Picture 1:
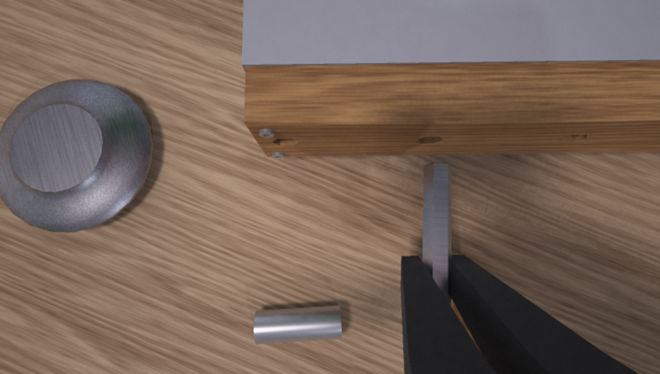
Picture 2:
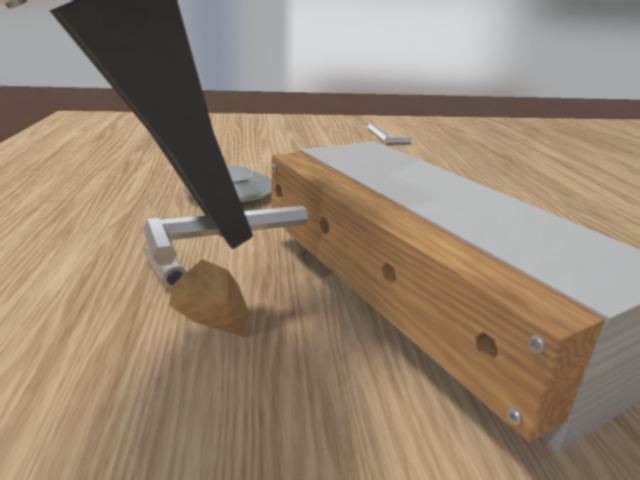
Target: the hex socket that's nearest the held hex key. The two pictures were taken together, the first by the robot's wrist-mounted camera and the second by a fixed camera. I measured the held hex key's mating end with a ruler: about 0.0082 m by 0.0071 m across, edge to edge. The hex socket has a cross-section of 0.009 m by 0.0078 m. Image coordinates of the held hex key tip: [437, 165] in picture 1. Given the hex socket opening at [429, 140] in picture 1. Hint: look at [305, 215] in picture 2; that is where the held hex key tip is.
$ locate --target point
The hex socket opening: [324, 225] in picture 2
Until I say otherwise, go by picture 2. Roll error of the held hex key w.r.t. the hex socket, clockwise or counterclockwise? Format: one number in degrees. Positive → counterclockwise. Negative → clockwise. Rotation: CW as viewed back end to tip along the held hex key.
1

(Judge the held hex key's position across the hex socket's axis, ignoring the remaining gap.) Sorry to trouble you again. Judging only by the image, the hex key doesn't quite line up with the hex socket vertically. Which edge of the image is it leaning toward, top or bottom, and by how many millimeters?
Top, 6 mm

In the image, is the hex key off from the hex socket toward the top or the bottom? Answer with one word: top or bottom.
top

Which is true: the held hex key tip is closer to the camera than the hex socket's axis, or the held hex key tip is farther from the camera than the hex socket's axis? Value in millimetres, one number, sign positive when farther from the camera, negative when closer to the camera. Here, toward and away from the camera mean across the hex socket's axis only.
-3

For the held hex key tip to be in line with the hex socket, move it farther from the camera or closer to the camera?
Farther

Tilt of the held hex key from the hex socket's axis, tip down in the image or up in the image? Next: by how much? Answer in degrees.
Down, 4 degrees

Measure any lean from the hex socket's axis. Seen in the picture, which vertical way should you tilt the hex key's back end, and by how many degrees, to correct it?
Down, 4°

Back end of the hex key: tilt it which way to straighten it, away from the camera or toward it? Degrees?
Toward the camera, 3°

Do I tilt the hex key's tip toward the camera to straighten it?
No.
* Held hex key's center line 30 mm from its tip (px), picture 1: [436, 267]
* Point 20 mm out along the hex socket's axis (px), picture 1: [432, 201]
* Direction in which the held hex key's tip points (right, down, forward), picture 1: [0.07, -0.98, 0.21]
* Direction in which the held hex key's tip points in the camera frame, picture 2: [0.90, -0.12, 0.42]
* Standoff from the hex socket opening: 10 mm
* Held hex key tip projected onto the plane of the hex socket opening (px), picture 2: [325, 211]
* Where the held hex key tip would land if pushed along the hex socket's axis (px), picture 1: [435, 133]

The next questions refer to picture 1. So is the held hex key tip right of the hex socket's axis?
Yes

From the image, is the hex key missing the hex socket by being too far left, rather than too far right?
No

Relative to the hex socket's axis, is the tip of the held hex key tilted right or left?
Right

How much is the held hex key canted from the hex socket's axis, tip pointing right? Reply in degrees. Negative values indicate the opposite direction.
4
